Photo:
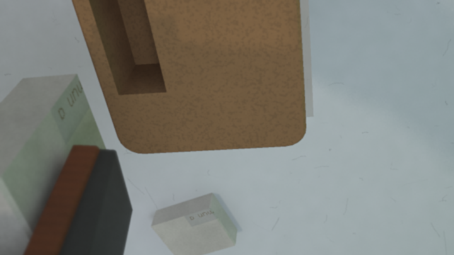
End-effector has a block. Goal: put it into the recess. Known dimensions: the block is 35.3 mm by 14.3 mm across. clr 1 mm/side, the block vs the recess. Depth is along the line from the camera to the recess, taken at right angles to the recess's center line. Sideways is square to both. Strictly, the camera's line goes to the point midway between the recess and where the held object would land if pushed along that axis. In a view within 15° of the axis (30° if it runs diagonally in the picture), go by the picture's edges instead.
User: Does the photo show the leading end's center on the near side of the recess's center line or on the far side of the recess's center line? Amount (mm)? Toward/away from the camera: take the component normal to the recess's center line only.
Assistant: far side, 16.3 mm
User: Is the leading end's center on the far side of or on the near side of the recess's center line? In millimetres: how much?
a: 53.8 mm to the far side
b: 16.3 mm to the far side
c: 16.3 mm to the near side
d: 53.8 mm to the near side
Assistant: b
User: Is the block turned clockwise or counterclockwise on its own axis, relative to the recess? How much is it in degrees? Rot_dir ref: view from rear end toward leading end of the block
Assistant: counterclockwise, 1°
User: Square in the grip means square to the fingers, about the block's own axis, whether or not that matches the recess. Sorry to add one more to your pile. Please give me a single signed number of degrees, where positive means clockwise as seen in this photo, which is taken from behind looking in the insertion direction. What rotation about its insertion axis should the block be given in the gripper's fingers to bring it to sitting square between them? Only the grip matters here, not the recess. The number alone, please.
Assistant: 8
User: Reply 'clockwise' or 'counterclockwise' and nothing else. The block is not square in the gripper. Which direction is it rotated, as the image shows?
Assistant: counterclockwise
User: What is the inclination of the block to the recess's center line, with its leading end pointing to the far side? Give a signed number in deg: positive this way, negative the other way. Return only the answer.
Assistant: 0
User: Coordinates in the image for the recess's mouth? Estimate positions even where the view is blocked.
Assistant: (127, 40)
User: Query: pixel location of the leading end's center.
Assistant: (75, 131)
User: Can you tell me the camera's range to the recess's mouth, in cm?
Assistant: 16.2 cm
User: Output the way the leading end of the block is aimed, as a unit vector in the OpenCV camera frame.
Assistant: [0.02, -0.60, 0.80]
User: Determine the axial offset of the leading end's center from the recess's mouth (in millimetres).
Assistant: 29.8 mm
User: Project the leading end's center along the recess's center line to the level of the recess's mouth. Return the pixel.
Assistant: (107, 79)
